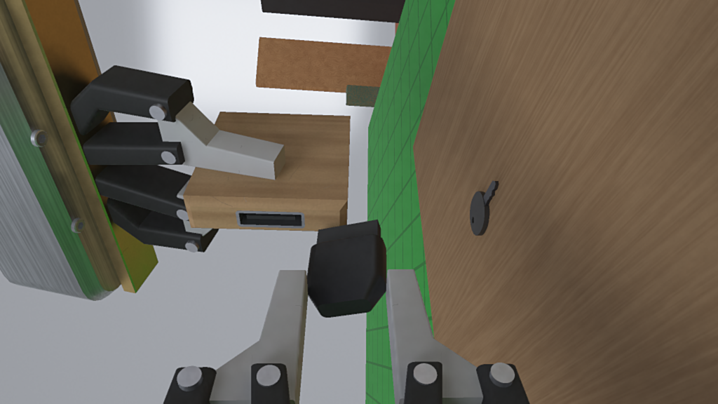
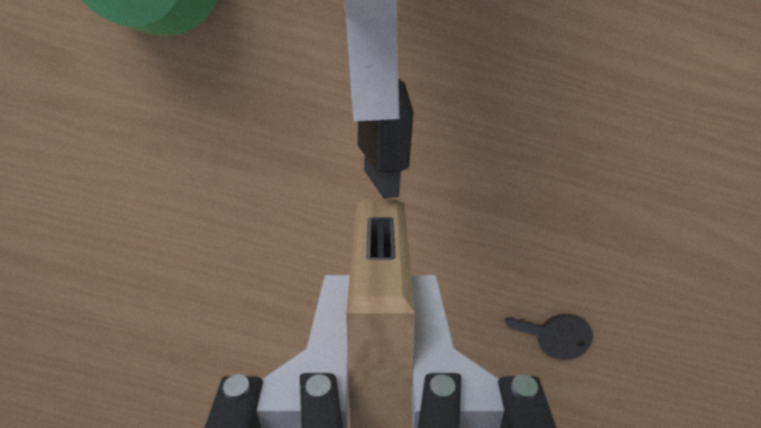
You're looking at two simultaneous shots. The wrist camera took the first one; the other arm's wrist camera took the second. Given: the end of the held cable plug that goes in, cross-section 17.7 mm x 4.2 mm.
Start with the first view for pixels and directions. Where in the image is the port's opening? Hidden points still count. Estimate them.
[270, 219]
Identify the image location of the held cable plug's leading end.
[349, 228]
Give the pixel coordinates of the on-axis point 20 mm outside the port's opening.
[259, 270]
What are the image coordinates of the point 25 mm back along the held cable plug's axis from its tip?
[345, 300]
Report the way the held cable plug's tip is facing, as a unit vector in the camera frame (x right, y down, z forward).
[0.03, -0.68, 0.74]
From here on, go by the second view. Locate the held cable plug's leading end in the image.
[380, 183]
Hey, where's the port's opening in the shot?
[380, 237]
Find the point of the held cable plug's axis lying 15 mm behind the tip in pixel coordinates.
[383, 128]
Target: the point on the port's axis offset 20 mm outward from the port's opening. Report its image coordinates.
[380, 152]
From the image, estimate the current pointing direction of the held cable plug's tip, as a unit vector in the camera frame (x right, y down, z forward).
[-0.05, 0.88, 0.47]
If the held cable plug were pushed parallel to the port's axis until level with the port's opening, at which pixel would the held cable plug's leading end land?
[380, 194]
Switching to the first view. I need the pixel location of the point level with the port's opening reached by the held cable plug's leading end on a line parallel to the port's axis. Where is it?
[349, 221]
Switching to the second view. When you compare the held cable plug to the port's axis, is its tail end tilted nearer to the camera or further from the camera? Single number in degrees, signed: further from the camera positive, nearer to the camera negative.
-1
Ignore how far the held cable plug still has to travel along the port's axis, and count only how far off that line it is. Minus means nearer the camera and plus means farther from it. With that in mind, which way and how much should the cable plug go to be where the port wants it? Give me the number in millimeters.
-23 mm
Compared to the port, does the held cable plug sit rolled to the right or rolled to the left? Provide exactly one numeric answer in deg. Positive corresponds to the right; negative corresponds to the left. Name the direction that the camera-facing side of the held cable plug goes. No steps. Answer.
+17
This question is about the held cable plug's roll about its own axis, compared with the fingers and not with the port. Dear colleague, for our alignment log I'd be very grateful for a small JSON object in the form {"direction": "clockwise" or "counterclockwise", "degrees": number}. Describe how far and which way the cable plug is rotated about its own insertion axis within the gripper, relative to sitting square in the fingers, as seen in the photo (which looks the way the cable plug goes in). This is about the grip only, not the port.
{"direction": "counterclockwise", "degrees": 16}
